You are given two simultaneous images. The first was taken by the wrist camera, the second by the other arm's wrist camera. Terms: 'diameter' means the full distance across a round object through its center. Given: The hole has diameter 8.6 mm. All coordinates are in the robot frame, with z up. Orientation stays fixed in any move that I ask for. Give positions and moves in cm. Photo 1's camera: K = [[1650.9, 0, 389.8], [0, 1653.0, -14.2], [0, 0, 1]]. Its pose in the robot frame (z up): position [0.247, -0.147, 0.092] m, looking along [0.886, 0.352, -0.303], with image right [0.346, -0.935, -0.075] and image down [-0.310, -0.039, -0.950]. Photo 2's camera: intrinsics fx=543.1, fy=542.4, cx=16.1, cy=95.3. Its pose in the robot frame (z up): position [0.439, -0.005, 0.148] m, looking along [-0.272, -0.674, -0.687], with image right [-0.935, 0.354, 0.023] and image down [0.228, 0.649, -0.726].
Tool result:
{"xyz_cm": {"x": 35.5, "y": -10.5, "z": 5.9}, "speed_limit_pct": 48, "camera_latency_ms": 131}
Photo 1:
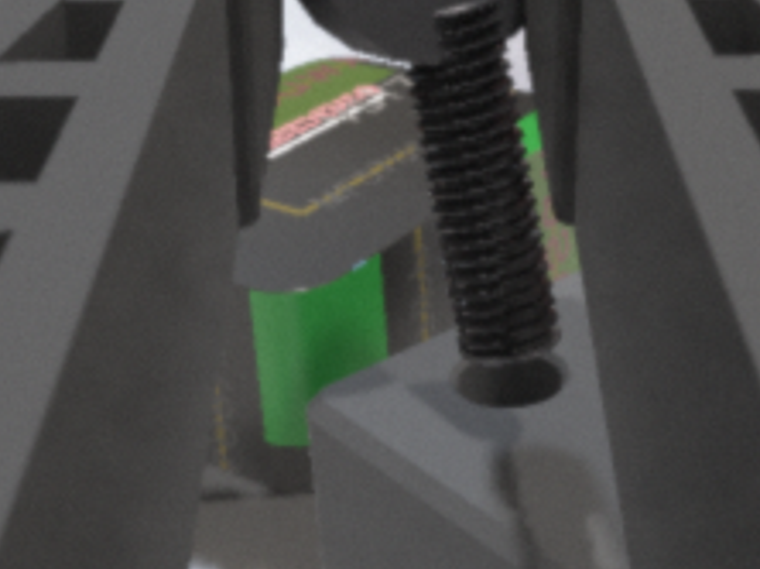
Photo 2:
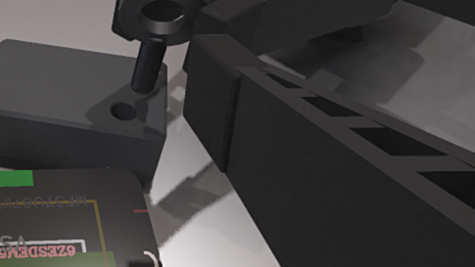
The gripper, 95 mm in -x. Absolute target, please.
{"x": 26.0, "y": -10.5, "z": 5.9}
